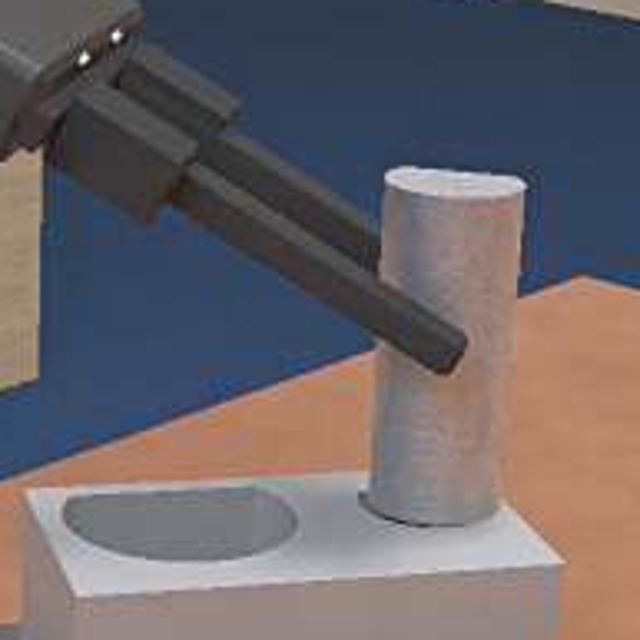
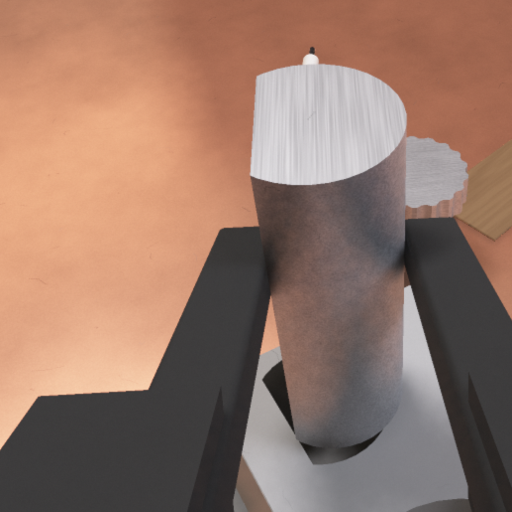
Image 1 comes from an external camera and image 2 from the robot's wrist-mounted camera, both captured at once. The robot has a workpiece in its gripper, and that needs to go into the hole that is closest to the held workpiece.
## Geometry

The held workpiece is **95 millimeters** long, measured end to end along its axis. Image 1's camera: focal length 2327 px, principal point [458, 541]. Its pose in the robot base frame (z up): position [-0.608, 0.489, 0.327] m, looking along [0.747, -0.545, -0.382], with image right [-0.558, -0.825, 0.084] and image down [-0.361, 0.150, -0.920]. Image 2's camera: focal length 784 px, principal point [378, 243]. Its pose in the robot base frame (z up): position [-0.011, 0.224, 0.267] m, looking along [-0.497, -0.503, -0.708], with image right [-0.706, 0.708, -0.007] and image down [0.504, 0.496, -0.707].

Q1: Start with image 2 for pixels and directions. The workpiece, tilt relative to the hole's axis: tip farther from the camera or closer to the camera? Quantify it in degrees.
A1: 1 degree farther
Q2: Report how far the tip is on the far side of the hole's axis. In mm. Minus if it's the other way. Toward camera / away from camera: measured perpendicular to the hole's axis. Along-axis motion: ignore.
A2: +3.1
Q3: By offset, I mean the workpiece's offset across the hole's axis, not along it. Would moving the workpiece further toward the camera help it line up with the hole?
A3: Yes
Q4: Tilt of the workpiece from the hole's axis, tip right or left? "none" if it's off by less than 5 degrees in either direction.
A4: none
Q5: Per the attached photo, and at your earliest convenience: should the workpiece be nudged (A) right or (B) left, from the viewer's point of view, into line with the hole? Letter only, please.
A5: B
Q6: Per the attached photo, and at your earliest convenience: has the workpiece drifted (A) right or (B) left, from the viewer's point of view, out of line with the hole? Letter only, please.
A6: A
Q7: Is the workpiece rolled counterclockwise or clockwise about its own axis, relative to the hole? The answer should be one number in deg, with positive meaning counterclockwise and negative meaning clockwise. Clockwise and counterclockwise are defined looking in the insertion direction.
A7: -27
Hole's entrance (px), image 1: [424, 502]
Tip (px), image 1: [434, 500]
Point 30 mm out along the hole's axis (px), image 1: [432, 405]
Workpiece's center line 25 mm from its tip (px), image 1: [439, 419]
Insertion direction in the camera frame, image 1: [-0.08, 0.92, 0.38]
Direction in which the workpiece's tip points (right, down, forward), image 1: [-0.06, 0.93, 0.37]
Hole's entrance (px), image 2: [321, 402]
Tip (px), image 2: [334, 387]
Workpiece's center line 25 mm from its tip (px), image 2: [329, 333]
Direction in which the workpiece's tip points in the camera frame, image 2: [0.01, 0.69, 0.72]
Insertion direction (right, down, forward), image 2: [0.01, 0.71, 0.71]
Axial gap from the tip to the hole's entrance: 2.4 mm
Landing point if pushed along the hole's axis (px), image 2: [335, 391]
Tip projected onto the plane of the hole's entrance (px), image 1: [433, 508]
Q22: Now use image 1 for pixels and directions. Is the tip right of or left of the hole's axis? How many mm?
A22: 2.9 mm right
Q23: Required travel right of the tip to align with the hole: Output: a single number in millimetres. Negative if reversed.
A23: -2.9
